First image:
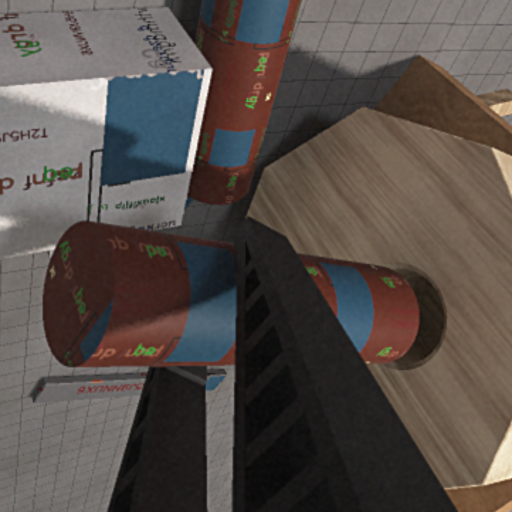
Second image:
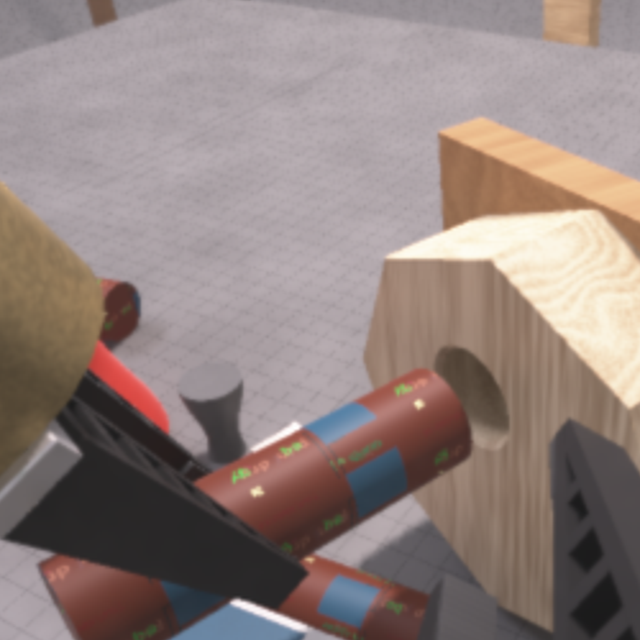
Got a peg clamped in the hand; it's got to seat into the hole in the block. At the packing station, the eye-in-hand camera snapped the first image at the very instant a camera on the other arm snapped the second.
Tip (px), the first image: (375, 313)
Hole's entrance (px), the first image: (397, 315)
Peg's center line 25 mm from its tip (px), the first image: (327, 310)
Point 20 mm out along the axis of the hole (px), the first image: (362, 312)
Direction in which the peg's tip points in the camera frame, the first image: [0.77, 0.19, 0.61]
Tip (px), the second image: (438, 415)
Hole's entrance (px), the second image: (470, 397)
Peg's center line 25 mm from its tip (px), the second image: (371, 453)
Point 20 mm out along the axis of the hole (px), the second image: (419, 426)
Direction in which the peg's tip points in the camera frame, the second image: [0.75, -0.40, 0.53]
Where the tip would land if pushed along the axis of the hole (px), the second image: (470, 397)
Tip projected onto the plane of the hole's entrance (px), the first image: (397, 315)
